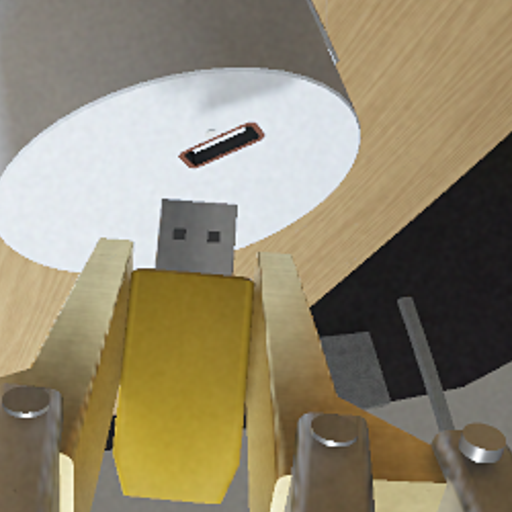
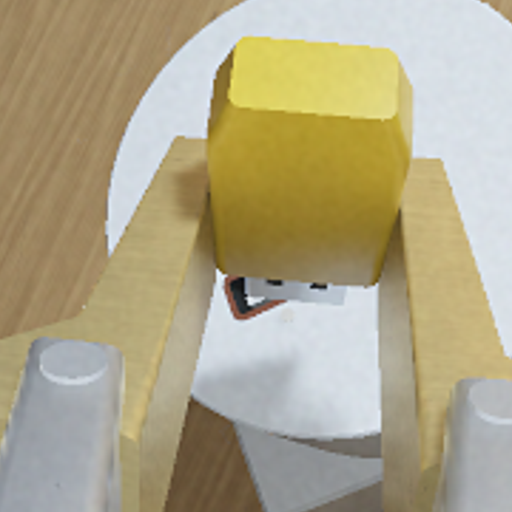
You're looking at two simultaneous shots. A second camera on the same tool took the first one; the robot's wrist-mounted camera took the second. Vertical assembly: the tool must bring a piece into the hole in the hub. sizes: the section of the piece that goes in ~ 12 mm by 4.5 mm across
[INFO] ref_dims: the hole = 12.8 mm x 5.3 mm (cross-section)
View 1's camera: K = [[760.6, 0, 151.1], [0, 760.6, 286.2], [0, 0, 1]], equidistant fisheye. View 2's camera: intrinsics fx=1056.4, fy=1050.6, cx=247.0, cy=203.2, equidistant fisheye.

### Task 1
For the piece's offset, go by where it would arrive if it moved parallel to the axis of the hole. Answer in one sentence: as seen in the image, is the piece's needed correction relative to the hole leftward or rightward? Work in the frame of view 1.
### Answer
Its needed correction is rightward.

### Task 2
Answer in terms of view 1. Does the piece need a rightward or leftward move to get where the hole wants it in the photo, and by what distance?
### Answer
Rightward, 6.3 mm

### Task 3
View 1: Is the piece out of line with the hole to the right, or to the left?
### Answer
left

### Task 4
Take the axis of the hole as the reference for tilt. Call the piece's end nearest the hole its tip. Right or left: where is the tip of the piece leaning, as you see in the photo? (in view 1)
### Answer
right

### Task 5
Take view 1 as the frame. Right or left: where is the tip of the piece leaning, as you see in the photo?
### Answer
right

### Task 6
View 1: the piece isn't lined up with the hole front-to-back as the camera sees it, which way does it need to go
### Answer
back, away from the camera

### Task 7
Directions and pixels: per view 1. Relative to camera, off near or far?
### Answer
Near

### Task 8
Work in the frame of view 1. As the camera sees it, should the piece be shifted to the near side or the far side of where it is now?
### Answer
the far side

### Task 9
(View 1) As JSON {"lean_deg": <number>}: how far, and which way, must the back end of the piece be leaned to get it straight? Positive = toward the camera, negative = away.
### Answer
{"lean_deg": 8}

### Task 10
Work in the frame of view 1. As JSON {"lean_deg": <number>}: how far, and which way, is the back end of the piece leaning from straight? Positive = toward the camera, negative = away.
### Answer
{"lean_deg": -8}

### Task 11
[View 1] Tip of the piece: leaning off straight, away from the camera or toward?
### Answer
Toward
